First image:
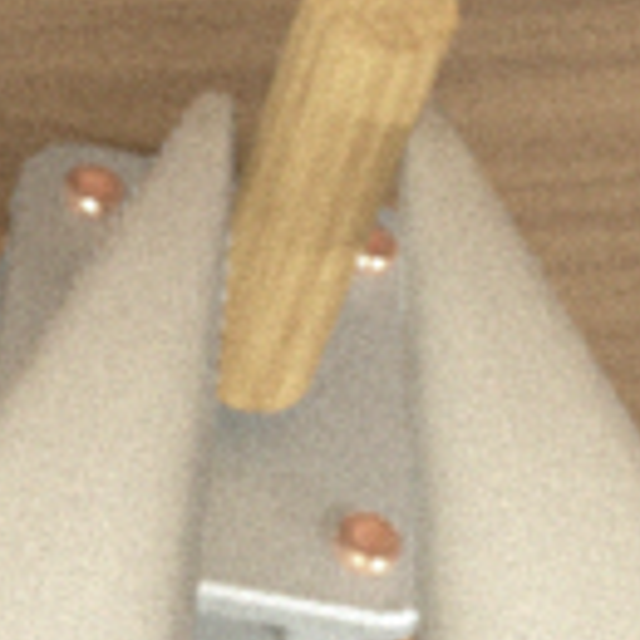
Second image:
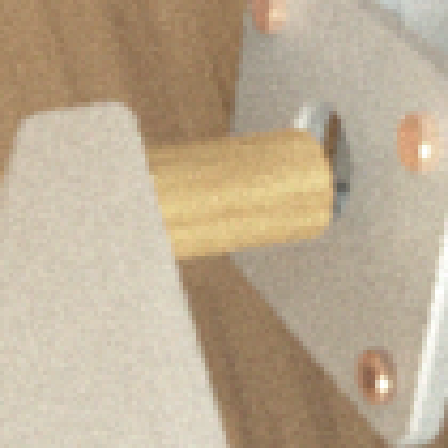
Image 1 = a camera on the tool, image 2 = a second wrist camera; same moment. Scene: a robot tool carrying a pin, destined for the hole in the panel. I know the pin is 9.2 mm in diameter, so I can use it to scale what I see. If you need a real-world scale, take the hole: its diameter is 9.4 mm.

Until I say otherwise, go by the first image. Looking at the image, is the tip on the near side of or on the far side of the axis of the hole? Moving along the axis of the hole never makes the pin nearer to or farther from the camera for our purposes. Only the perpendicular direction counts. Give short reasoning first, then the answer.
The first image: tip at [249, 357], hole at [242, 351]
The second image: tip at [304, 182], hole at [321, 161]
Let g be the gap along the axis, d the offset away from the first image's camera, and s the offset to the right in the first image
s ≈ 0.6 mm
In the first image it looks -0.2 mm out along the axis: 0.67 g + 0.75 d = -0.2
In the second image it looks 1.6 mm across the axis (down is positive): -0.68 d - 0.73 s = 1.6
Solving: g = 3.1 mm, d = -3.0 mm
Answer: Near side
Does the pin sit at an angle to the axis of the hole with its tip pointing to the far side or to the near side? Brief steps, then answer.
If it were straight, the pin would be seen about 42° from end-on
It's seen about 39° from end-on
Its back end leans 42 - 39 = 3° to the near side, so its tip points to the far side
Answer: Far side
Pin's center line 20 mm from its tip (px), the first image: [320, 167]
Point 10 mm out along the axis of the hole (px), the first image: [279, 259]
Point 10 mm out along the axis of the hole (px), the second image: [212, 172]
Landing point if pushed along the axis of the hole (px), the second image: [337, 179]
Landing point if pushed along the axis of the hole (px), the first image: [238, 384]
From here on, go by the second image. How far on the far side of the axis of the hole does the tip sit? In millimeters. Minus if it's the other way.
-2.6
